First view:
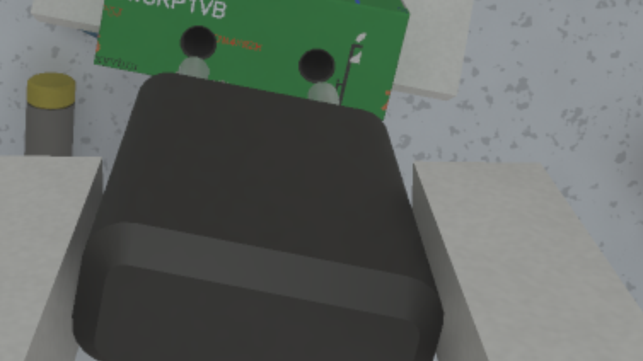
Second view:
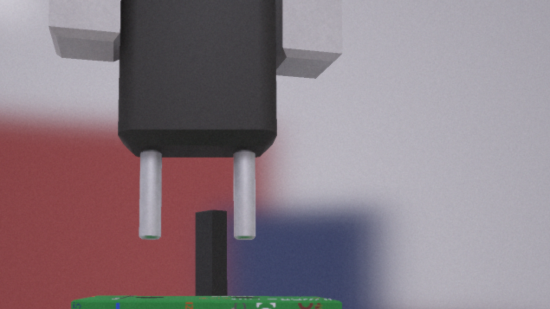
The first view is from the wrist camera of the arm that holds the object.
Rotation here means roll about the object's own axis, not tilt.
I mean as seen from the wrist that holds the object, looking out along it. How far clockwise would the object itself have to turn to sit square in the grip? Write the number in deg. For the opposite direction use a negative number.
-11
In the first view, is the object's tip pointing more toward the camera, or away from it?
Away
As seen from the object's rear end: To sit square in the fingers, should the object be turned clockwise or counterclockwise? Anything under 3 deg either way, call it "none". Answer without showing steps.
Counterclockwise
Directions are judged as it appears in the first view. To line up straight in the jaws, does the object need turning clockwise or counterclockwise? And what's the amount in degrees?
11 deg counterclockwise
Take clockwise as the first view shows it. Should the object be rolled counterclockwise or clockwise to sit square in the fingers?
Counterclockwise
